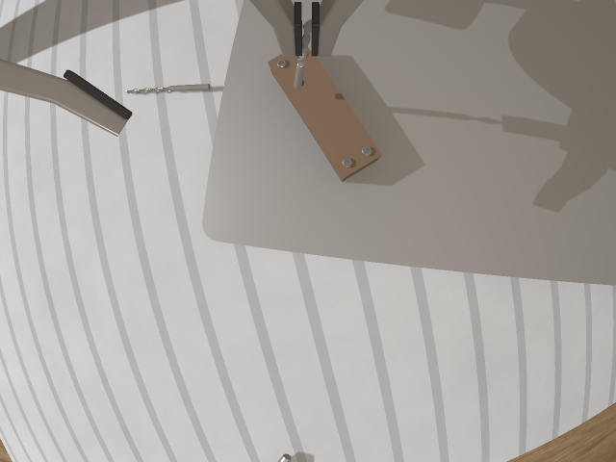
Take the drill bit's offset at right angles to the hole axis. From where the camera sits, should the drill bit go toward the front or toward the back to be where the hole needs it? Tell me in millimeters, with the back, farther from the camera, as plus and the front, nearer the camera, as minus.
+7.2 mm

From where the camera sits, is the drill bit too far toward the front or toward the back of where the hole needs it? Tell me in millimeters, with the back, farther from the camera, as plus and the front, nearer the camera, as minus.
-7.2 mm

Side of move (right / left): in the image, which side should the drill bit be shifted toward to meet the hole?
Right

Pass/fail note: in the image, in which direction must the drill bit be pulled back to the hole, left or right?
Right

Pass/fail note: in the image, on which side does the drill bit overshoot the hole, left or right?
Left

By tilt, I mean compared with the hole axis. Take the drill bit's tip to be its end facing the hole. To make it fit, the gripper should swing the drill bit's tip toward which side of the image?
Right

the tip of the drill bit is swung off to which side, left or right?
left
